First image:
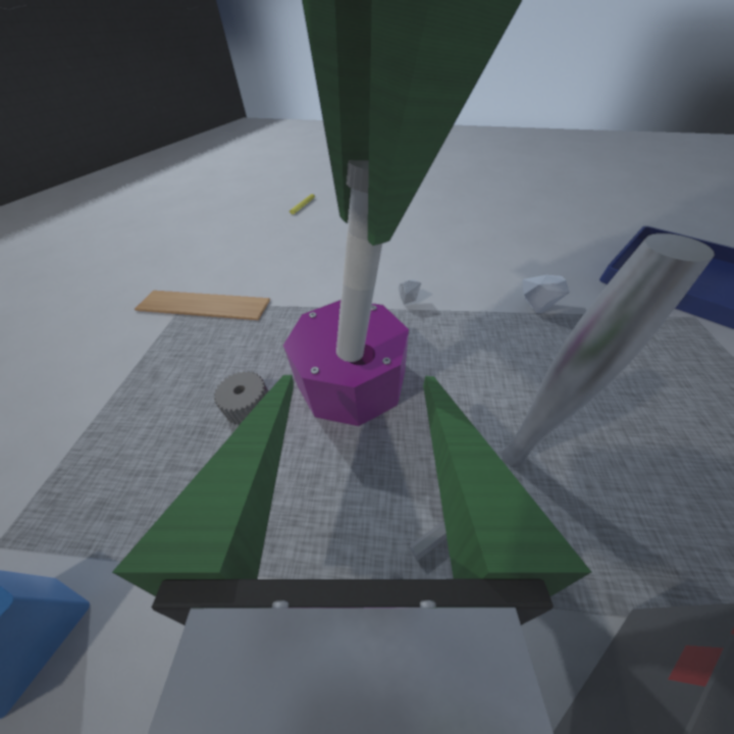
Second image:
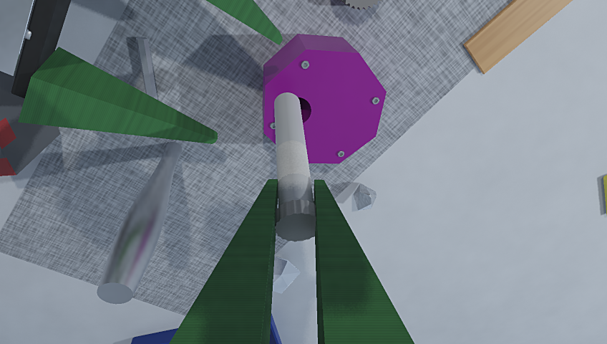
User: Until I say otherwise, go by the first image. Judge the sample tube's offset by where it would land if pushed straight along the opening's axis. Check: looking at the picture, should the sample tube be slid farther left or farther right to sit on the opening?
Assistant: Farther right

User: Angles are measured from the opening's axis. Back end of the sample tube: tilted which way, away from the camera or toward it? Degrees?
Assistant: Away from the camera, 4°

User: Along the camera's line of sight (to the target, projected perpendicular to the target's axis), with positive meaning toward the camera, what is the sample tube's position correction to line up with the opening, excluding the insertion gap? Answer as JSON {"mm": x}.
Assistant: {"mm": -11.8}

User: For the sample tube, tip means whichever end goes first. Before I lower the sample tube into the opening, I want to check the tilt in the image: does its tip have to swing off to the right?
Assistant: Yes

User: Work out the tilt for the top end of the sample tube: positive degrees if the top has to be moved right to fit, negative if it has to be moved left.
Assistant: -10°

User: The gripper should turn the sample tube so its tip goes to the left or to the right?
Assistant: So the tip goes to the right.
